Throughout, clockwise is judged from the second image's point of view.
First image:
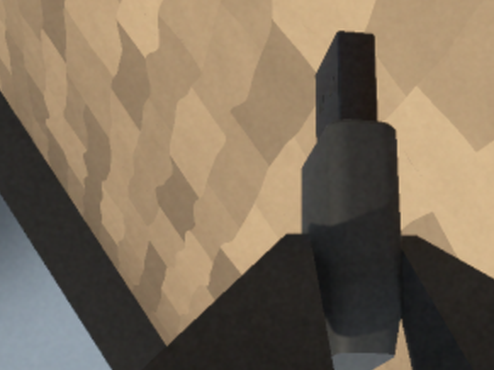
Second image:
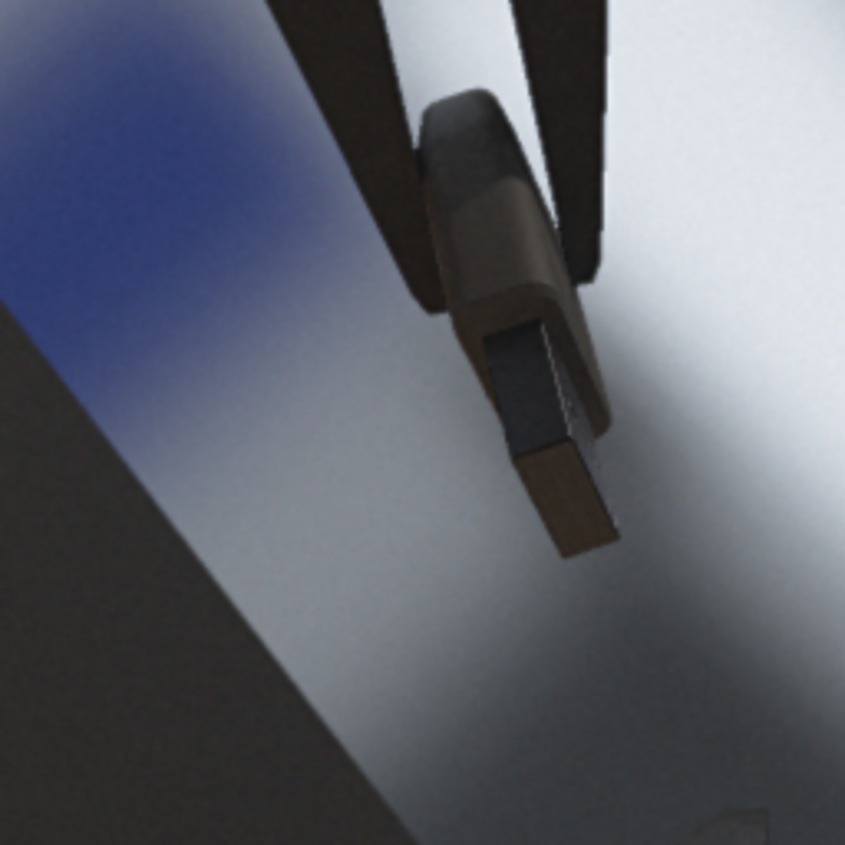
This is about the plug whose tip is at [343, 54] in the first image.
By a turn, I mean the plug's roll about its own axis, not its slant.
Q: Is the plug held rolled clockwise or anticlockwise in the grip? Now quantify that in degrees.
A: 10 degrees anticlockwise

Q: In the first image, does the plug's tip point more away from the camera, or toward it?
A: away

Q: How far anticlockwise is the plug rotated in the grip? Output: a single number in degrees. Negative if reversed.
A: +10
